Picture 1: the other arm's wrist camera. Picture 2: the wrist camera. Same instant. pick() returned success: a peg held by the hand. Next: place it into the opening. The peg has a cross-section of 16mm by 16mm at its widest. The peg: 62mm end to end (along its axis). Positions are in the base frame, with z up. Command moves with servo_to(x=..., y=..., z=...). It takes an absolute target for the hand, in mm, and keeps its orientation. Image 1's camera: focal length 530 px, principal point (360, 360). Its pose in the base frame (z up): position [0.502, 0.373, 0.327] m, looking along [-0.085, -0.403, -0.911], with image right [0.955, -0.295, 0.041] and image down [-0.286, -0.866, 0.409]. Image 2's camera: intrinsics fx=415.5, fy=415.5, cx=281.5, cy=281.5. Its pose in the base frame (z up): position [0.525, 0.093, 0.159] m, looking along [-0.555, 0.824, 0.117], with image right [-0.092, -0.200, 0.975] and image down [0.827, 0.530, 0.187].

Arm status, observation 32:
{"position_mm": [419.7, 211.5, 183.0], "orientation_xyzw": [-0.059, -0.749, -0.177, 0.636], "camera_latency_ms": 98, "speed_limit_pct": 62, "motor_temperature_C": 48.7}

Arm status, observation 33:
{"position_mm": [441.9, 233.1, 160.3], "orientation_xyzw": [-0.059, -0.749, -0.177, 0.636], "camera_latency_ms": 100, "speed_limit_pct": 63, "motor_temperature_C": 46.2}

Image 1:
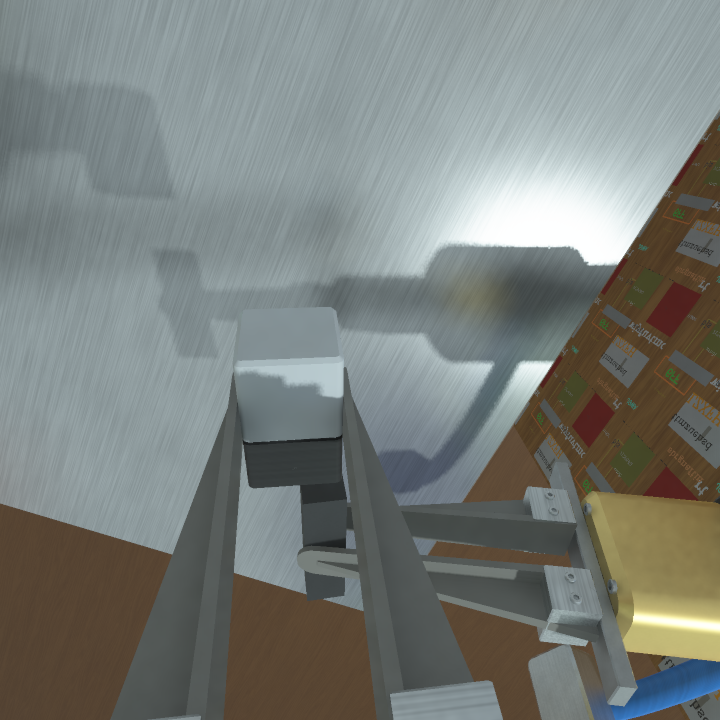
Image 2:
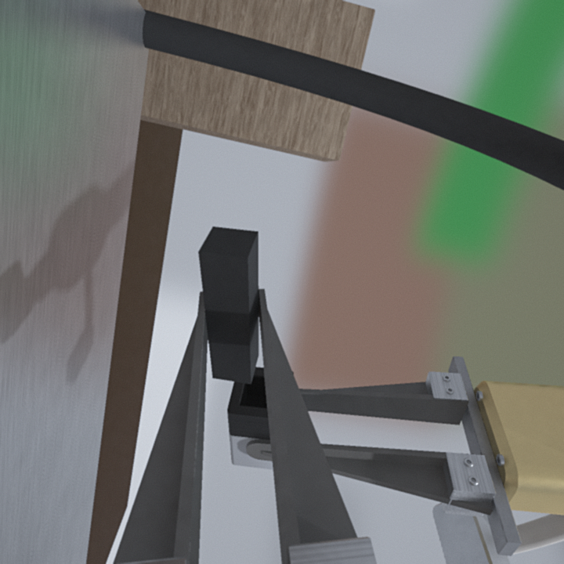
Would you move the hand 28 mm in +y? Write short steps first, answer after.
Now at [441.9, 233.1, 160.3]
Move by [0.0, 28.0, 0.0]
x: 441.9 + 0.0 = 441.9
y: 233.1 + 28.0 = 261.1
z: 160.3 + 0.0 = 160.3
So: servo_to(x=441.9, y=261.1, z=160.3)
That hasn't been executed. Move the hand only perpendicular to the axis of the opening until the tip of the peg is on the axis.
servo_to(x=433.2, y=234.0, z=170.3)
